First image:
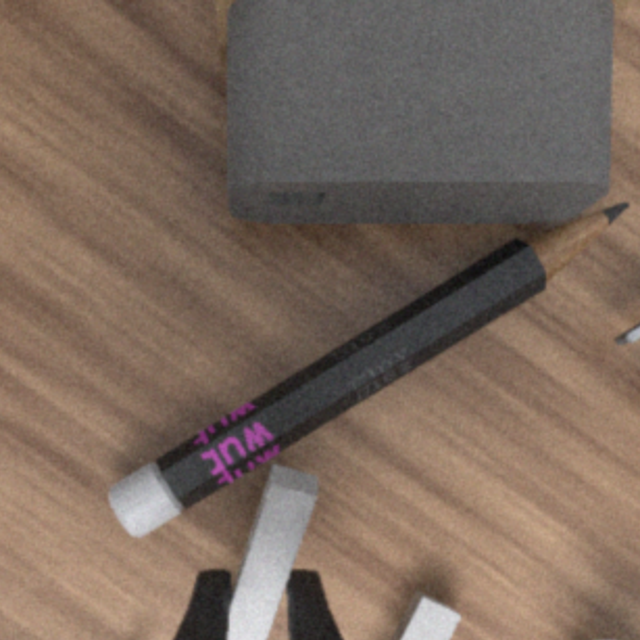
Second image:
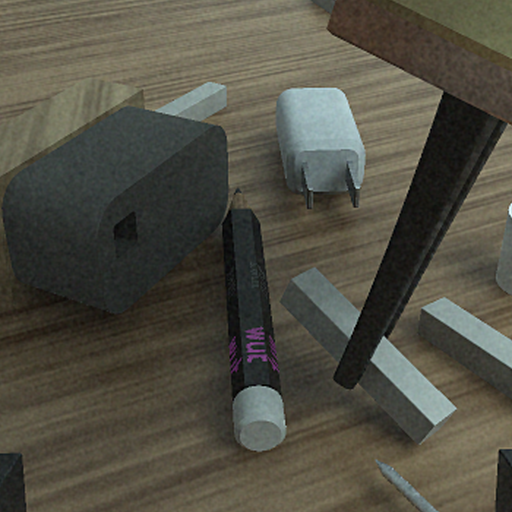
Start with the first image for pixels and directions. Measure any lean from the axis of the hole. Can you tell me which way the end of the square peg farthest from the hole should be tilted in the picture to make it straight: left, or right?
Right
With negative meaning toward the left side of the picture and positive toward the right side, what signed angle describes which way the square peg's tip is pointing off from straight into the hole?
+17°
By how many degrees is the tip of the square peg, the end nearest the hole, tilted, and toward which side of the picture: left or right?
17° to the right
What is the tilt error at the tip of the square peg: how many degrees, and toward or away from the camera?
22° toward the camera
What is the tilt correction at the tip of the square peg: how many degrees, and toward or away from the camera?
22° away from the camera
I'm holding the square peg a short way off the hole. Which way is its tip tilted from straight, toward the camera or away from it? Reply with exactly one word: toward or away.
toward
